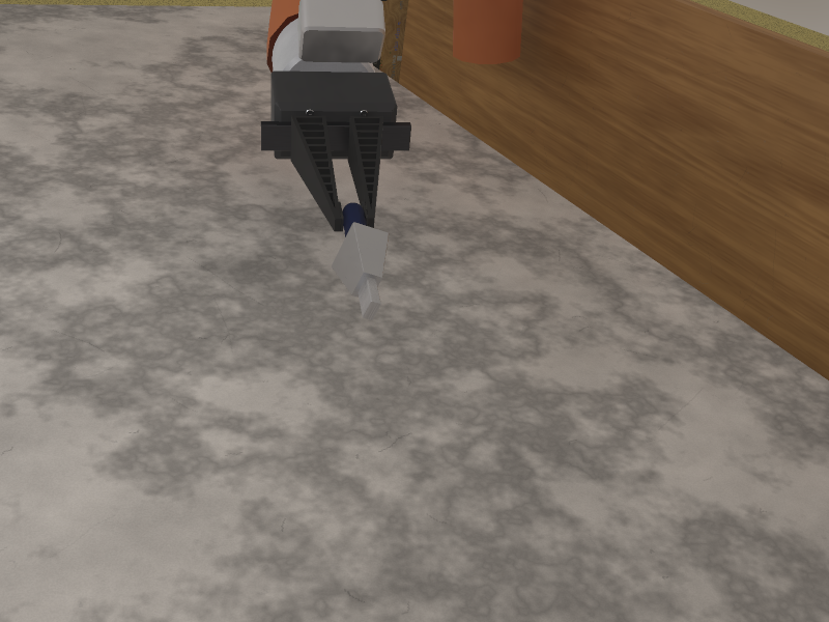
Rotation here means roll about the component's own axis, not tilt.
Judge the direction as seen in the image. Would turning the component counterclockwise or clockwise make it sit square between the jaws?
counterclockwise

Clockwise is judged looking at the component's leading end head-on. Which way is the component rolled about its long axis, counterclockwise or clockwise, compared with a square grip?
clockwise

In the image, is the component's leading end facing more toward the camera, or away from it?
toward

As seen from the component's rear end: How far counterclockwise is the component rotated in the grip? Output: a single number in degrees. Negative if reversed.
21
